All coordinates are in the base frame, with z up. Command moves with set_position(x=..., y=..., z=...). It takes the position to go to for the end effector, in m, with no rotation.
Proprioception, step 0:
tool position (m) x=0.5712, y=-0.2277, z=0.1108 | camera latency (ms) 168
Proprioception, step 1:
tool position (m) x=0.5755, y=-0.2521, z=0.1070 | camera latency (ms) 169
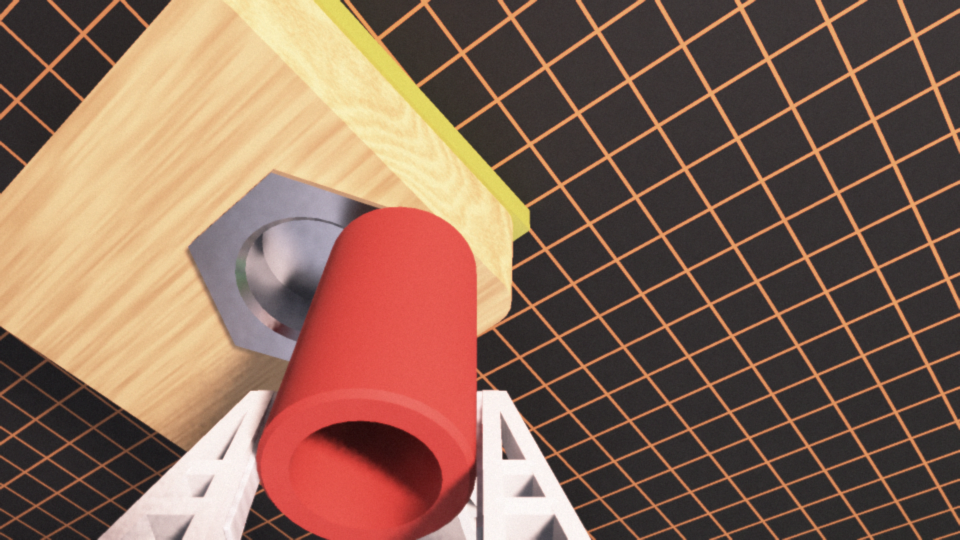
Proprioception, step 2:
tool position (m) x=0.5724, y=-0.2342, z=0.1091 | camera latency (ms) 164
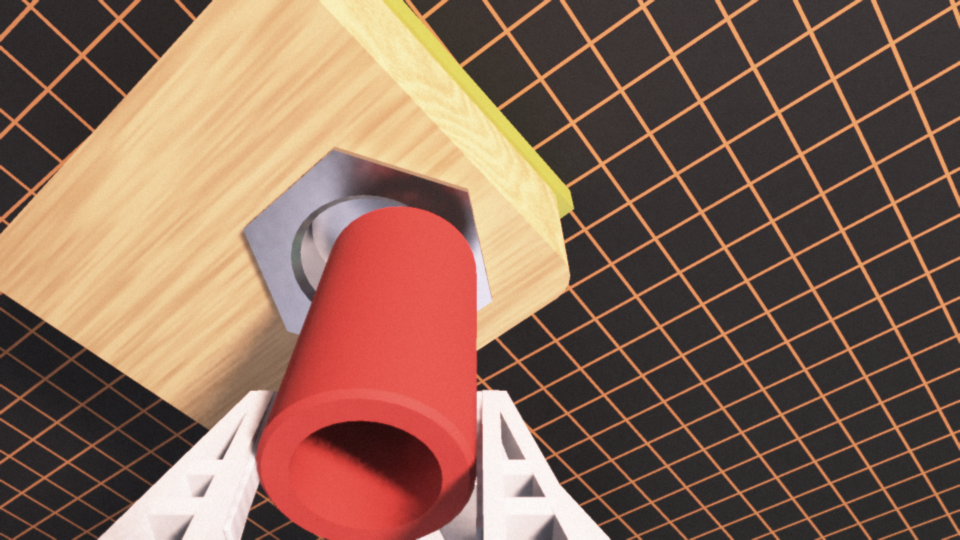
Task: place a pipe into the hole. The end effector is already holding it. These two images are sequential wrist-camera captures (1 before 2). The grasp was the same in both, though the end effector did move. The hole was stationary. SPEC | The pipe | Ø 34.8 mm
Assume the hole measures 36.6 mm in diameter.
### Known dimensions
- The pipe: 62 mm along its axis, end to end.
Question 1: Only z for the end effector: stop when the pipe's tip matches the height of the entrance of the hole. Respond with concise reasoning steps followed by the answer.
Now at x=0.5724, y=-0.2342, z=0.1091
Move by x=0.0000, y=0.0000, z=-0.0113
x: 0.5724 + 0.0000 = 0.5724
y: -0.2342 + 0.0000 = -0.2342
z: 0.1091 - 0.0113 = 0.0978
So: set_position(x=0.5724, y=-0.2342, z=0.0978)
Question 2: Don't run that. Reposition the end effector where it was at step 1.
set_position(x=0.5755, y=-0.2521, z=0.1070)
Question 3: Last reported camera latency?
164 ms
